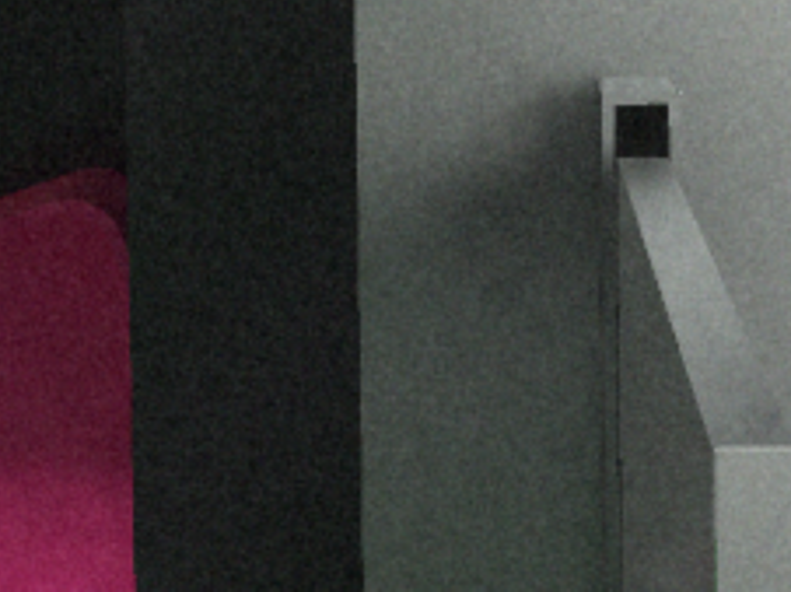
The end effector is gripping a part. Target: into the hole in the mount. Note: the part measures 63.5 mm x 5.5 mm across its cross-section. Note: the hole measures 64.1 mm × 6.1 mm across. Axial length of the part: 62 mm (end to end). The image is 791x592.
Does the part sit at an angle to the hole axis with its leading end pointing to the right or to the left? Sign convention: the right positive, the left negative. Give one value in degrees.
0.2
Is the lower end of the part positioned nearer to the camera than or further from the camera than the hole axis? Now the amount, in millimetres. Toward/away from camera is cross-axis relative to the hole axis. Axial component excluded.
5 mm further
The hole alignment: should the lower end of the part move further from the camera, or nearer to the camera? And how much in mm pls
5 mm nearer
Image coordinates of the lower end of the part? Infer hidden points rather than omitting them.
(644, 442)
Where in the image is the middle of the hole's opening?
(644, 391)
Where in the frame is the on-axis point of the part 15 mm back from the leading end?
(663, 520)
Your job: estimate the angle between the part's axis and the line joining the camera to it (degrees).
28.1
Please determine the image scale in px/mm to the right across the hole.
9.0
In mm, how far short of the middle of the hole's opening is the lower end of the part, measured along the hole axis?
1 mm
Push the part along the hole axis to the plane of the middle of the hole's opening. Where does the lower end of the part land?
(643, 437)
